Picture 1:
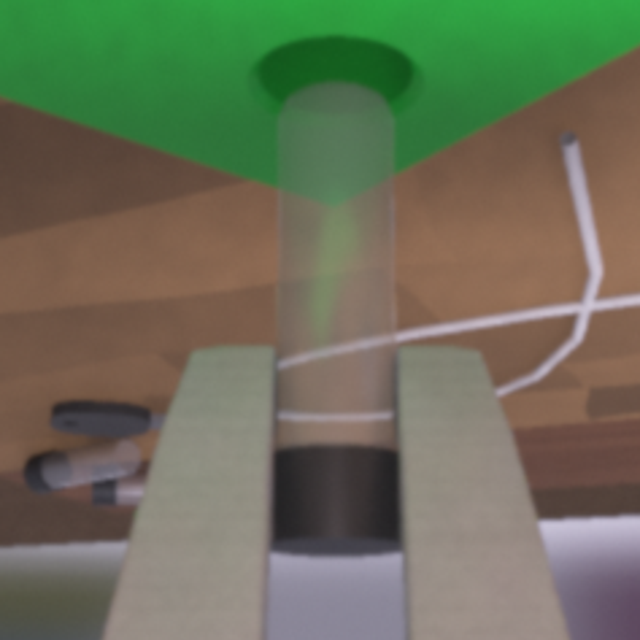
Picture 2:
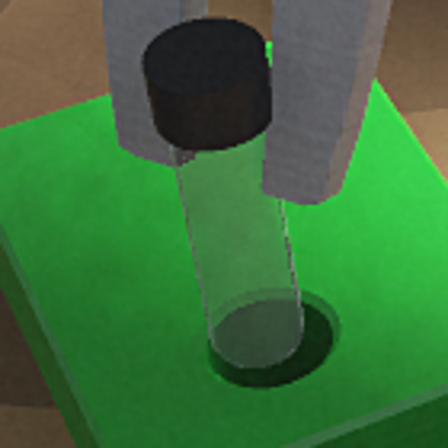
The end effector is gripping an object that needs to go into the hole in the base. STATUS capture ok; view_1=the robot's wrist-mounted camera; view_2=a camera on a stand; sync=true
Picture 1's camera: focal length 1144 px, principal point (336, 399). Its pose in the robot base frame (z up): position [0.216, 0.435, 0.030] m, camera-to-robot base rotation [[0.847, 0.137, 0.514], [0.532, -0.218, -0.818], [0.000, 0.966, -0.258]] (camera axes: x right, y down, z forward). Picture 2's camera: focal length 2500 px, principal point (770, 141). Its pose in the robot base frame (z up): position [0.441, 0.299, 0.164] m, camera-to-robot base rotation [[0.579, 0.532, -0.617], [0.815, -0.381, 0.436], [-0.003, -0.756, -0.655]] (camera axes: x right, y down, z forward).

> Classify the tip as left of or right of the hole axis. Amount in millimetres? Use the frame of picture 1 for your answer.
0 mm
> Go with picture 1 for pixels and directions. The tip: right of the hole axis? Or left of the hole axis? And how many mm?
0 mm
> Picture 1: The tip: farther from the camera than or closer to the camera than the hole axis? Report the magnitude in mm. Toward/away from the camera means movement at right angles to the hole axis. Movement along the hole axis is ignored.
Farther, 2 mm
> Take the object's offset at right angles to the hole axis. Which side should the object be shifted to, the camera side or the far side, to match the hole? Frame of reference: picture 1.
The camera side, 2 mm.
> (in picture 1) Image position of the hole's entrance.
(335, 85)
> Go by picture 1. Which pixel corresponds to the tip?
(336, 108)
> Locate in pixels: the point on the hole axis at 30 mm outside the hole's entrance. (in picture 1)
(335, 434)
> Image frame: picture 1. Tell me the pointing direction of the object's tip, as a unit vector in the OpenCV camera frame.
[0.00, -0.97, 0.26]
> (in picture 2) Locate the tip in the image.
(259, 338)
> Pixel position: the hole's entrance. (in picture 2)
(268, 336)
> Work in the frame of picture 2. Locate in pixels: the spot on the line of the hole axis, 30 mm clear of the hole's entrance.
(226, 115)
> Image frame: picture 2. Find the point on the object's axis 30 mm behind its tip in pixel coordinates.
(215, 115)
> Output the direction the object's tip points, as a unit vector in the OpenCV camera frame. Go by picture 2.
[0.00, 0.76, 0.65]
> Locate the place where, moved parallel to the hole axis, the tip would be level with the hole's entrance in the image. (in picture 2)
(260, 347)
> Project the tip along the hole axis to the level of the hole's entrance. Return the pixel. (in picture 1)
(336, 95)
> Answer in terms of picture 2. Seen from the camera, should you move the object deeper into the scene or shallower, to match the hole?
Deeper
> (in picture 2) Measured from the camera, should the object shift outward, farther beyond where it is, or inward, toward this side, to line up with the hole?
Outward
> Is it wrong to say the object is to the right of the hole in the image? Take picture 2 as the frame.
Yes
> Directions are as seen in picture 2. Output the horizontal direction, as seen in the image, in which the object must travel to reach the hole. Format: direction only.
right
